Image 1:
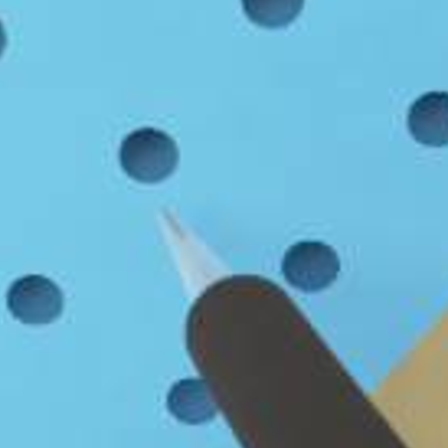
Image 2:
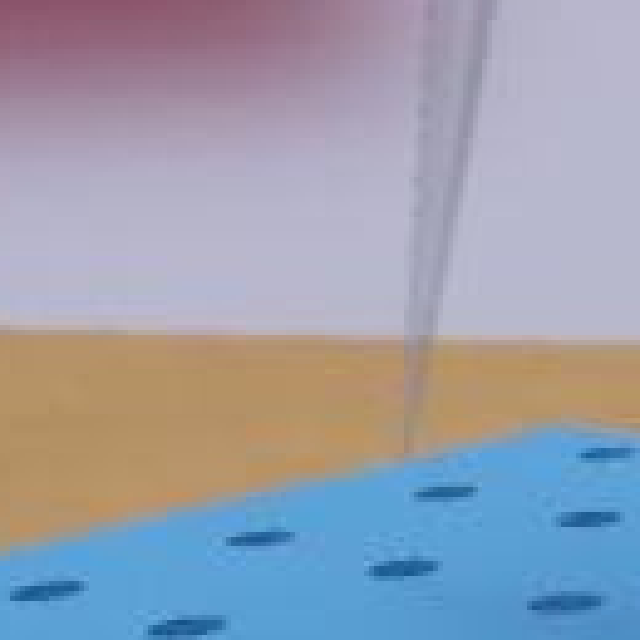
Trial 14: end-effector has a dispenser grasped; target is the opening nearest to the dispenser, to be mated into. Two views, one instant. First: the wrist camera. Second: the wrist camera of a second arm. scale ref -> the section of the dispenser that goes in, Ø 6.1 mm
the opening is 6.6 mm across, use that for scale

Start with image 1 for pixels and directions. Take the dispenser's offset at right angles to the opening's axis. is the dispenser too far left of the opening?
no
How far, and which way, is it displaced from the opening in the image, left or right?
1.9 mm right
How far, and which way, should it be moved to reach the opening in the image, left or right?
1.9 mm left
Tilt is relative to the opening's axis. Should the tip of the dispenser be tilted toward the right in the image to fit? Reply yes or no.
yes
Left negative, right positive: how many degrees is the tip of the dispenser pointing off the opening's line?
-9.9°
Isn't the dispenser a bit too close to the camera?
No
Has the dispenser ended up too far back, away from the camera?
Yes
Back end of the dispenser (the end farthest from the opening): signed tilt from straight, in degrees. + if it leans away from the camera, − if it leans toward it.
-14.0°
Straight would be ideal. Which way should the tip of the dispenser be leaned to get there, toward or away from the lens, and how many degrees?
Toward the lens, 14.0°
